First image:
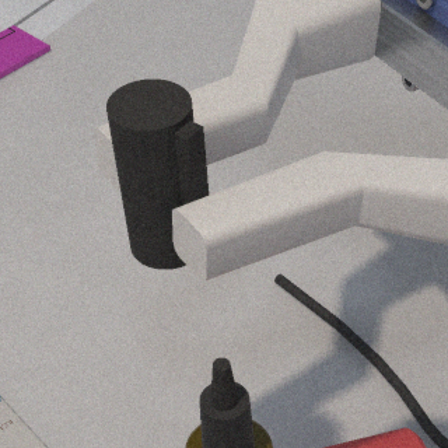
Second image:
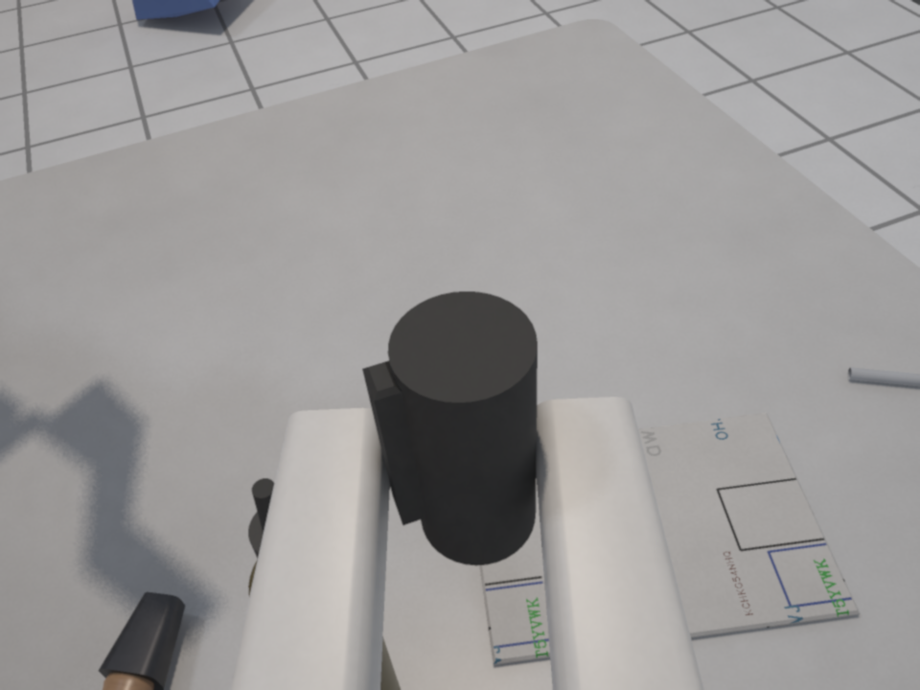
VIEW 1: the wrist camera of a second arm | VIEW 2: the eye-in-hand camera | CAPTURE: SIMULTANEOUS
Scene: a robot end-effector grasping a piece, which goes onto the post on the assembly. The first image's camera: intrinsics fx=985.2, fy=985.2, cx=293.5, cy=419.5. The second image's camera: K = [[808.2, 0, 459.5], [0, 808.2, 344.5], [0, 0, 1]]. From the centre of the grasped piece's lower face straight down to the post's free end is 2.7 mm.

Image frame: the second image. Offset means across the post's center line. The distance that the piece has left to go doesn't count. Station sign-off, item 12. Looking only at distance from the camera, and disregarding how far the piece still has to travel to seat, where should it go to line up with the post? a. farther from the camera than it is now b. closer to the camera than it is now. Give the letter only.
a
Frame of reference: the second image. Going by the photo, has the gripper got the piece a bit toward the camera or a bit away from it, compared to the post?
A bit toward the camera, 14.0 mm.
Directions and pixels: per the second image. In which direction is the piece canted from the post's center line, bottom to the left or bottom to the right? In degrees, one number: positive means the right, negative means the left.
0.0
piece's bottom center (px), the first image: (168, 244)
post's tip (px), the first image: (221, 364)
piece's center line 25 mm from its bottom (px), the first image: (152, 124)
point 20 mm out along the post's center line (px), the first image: (213, 275)
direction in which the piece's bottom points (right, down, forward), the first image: [0.00, 0.60, 0.80]
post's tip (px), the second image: (263, 488)
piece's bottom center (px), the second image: (478, 513)
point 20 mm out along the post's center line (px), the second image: (216, 384)
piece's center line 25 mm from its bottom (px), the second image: (464, 370)
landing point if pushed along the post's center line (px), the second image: (479, 525)
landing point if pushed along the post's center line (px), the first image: (169, 256)
